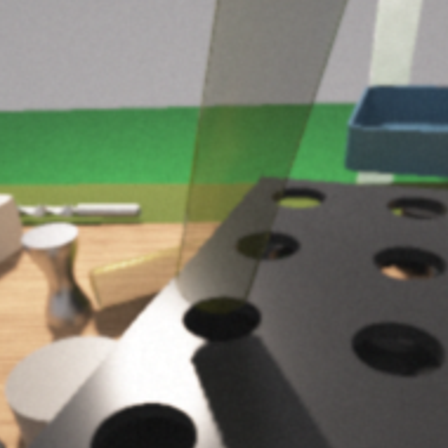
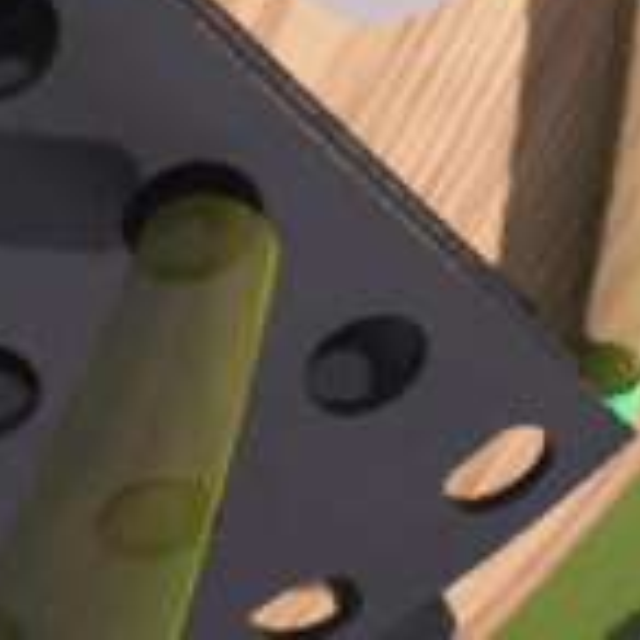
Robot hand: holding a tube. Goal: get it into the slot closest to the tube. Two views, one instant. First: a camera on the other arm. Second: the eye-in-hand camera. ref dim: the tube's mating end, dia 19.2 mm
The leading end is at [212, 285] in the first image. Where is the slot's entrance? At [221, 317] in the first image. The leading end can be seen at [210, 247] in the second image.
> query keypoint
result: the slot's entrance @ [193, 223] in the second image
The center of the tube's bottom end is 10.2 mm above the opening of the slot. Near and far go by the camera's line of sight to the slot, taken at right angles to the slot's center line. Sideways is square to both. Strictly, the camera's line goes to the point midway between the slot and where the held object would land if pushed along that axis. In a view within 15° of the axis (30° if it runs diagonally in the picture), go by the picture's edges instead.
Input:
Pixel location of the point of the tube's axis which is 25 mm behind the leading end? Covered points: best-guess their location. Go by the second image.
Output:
[174, 357]

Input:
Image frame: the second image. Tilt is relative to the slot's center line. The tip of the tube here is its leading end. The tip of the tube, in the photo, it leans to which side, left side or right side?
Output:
right

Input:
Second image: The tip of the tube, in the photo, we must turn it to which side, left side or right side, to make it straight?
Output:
left

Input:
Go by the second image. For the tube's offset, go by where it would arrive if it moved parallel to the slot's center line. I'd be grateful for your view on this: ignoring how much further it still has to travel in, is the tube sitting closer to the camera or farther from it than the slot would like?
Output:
closer

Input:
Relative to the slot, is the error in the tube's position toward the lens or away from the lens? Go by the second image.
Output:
Toward the lens

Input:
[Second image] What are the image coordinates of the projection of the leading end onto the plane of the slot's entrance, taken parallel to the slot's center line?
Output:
[196, 212]

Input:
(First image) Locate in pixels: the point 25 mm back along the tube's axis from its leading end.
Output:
[231, 207]

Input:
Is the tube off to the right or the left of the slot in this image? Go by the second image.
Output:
The right

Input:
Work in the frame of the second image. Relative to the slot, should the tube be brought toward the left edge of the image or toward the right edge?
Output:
It should be brought toward the left edge.

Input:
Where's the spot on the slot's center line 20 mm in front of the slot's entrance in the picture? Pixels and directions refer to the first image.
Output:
[217, 249]

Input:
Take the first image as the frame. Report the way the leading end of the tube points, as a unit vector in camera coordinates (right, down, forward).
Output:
[-0.17, 0.57, 0.80]

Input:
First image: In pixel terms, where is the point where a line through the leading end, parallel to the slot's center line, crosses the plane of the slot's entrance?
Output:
[214, 319]

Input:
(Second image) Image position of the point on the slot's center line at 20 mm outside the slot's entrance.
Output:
[221, 295]
